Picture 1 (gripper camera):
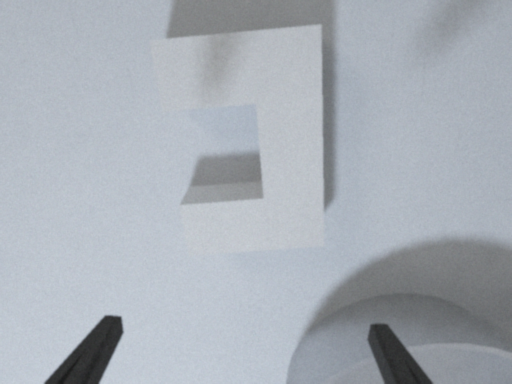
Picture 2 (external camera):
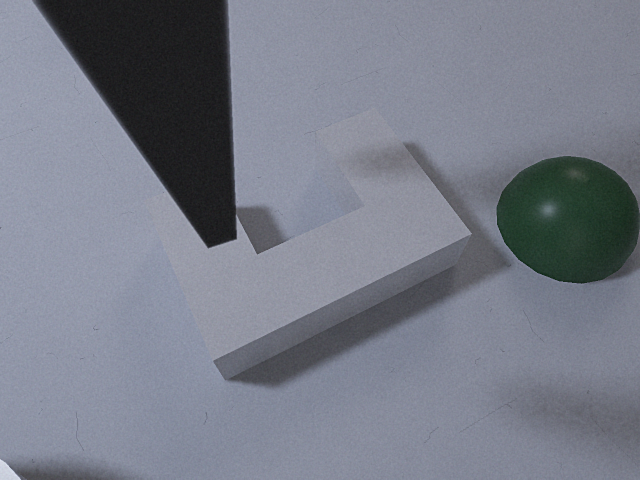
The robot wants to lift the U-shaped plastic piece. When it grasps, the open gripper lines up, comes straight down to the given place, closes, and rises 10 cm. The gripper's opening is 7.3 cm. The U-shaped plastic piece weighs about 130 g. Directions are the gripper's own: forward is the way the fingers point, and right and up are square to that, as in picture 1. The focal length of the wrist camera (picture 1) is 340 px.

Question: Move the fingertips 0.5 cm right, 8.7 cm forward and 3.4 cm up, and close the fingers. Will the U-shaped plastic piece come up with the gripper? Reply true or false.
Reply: true
